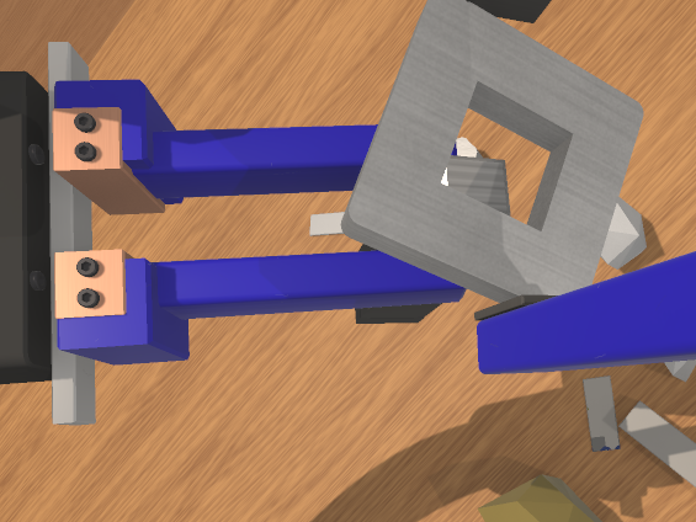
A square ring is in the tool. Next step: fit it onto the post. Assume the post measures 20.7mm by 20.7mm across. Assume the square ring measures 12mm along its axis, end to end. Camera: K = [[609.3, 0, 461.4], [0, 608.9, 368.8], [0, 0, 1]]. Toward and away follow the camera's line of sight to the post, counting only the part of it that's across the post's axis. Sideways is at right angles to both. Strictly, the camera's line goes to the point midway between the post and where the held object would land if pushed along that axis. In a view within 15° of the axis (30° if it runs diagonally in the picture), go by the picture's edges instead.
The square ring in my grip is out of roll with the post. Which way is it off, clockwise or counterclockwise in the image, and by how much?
Clockwise, by 23°.
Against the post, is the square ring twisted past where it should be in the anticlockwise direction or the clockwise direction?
clockwise
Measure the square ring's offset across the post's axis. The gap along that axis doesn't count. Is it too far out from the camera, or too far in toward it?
Too far in toward the camera, 2.8 mm.
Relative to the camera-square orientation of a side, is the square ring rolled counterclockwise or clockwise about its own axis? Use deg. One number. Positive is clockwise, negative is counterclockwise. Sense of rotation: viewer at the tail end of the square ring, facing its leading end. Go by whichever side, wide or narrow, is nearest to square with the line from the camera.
-26
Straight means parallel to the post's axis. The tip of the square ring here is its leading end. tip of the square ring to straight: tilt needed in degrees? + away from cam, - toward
-5°
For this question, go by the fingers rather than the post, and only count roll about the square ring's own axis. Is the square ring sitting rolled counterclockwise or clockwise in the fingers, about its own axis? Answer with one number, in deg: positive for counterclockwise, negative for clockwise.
-22
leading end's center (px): [490, 174]
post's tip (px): [477, 189]
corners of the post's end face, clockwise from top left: [445, 158], [502, 162], [508, 220], [450, 217]
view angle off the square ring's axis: 30°
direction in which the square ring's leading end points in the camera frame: [-0.34, 0.04, 0.94]
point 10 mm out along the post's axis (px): [491, 173]
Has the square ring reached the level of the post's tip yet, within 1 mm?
no
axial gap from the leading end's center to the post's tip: 13.7 mm
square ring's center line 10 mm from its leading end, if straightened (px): [507, 156]
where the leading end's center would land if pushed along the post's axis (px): [471, 196]
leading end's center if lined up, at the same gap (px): [497, 167]
